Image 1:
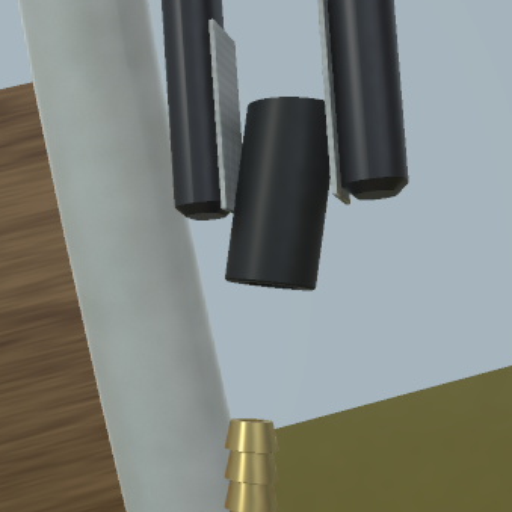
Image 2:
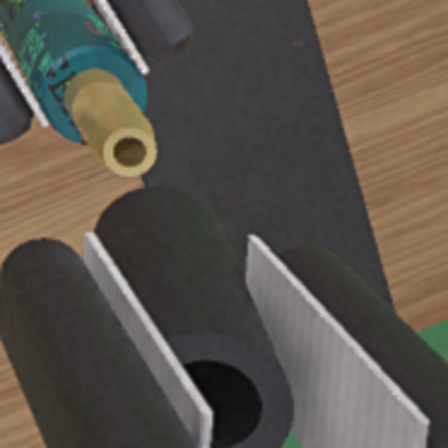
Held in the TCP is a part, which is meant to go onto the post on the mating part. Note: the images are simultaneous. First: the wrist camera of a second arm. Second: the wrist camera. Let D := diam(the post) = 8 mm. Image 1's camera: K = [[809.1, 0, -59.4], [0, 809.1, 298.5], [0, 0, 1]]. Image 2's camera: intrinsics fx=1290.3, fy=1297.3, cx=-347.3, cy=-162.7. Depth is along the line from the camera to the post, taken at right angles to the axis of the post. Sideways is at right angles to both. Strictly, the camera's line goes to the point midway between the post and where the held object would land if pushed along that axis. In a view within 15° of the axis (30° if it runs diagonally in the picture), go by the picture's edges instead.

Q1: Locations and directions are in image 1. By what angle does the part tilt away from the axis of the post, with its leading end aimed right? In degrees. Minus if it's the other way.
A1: -7
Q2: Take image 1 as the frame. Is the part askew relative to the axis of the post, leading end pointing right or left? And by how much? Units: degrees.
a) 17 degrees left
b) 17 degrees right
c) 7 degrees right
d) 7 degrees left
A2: d
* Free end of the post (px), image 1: (251, 420)
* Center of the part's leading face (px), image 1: (269, 285)
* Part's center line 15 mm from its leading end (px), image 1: (281, 190)
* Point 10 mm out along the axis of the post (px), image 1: (251, 356)
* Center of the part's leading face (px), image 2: (158, 244)
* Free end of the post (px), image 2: (129, 152)
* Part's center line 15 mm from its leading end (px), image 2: (182, 321)
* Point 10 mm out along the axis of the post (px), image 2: (152, 187)
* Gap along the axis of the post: 21.2 mm
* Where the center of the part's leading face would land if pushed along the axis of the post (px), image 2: (109, 162)
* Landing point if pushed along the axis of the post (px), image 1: (268, 420)
